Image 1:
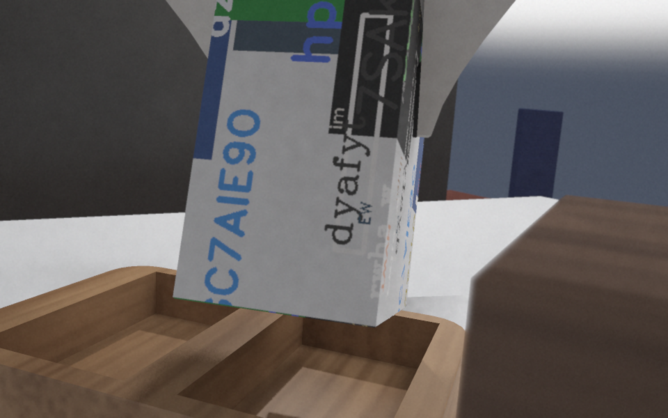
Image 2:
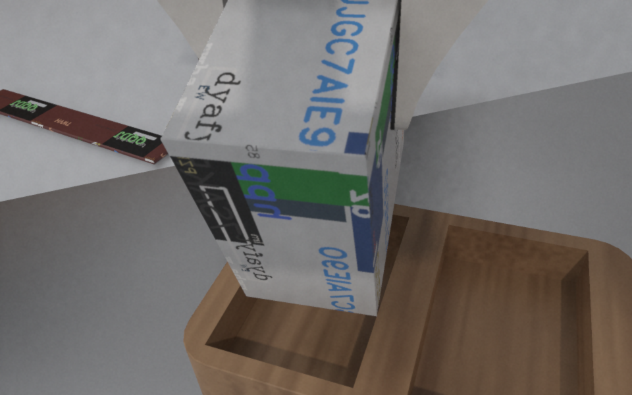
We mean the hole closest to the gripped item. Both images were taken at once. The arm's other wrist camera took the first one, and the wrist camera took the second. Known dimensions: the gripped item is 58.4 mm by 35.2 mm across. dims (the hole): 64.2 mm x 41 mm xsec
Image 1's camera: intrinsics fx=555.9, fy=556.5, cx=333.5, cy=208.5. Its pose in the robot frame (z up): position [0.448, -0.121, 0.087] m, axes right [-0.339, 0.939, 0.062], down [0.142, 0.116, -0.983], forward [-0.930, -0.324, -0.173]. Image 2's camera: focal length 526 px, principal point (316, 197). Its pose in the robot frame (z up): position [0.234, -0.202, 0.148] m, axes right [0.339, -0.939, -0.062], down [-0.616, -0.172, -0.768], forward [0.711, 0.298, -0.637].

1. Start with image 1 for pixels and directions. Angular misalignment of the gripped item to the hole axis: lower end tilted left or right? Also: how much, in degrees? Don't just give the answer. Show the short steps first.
Lower end at (313, 304)
50 mm back along its center line: (340, 79)
If it were straight, that would be at (327, 65)
The difference has a component of 14.2 px right
At about 4.72 px/mm, that's 14.2 / 4.72 = 3.0 mm
Its upper end leans asin(3.0 / 50) = 3° that way, so its lower end points left
Answer: left, 3°
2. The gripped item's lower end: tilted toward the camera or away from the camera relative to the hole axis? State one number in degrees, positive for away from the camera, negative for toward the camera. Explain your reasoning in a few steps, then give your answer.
If it were straight, the gripped item would be seen about 70° from end-on
It's seen about 85° from end-on
Its upper end leans 85 - 70 = 15° away from the camera, so its lower end points toward the camera
Answer: -15
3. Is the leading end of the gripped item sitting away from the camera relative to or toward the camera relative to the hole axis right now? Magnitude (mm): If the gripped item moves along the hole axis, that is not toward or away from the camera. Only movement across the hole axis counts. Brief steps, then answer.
Image 1: lower end at (313, 304), hole at (331, 352)
Image 2: lower end at (331, 213), hole at (318, 274)
Let g be the gap along the axis, d the offset away from image 1's camera, and s the offset to the right in image 1
s ≈ -4.8 mm
In image 1 it looks 9.9 mm out along the axis: 0.91 g + 0.41 d + 0.01 s = 9.9
In image 2 it looks 17.1 mm out along the axis: 0.67 g - 0.74 d + 0.05 s = 17.1
Solving: g = 15.3 mm, d = -9.6 mm
Answer: toward, 9.6 mm
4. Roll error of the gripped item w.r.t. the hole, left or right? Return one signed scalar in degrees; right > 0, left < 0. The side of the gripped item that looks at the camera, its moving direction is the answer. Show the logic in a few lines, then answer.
Across its lower end, its midline runs from (236, 293) to (394, 315)
Matched to the hole, that would run from (240, 293) to (393, 316)
So it's rolled about 6° right
Answer: 6
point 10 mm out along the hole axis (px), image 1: (334, 312)
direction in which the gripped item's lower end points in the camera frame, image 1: [-0.12, 0.99, -0.09]
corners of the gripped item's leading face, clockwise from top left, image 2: (296, 134), (403, 142), (376, 316), (246, 296)
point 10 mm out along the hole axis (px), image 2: (315, 250)
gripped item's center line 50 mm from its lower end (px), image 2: (308, 87)
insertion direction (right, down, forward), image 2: [0.06, 0.77, 0.64]
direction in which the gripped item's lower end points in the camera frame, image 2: [0.12, 0.57, 0.81]
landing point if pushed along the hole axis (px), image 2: (333, 250)
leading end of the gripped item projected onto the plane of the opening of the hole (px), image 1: (309, 370)
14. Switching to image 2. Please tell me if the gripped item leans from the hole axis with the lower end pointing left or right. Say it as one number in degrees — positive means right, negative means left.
4
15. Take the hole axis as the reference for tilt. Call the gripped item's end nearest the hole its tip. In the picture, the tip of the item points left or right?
right
